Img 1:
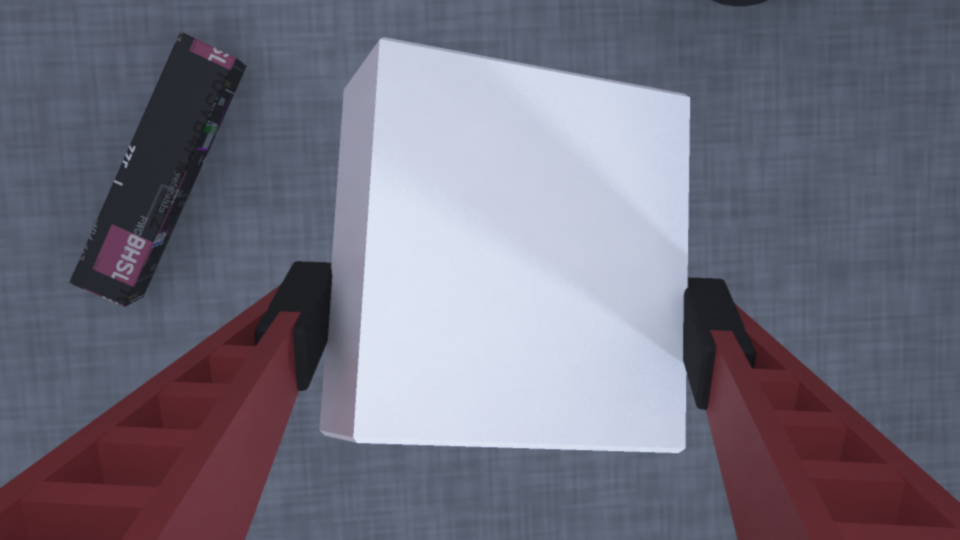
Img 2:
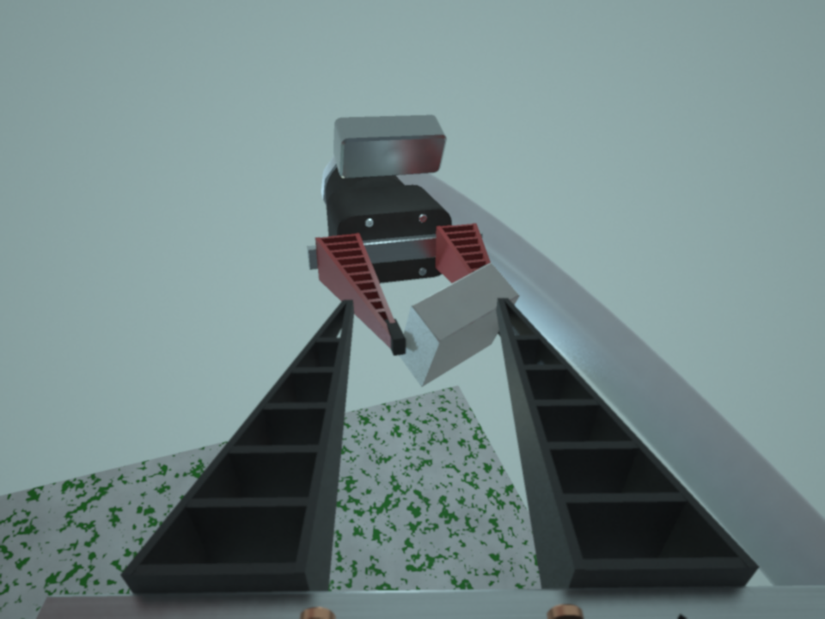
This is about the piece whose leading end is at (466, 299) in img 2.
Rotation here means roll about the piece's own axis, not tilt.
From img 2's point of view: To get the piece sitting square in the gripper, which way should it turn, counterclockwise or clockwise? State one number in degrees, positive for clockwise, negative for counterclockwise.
+23
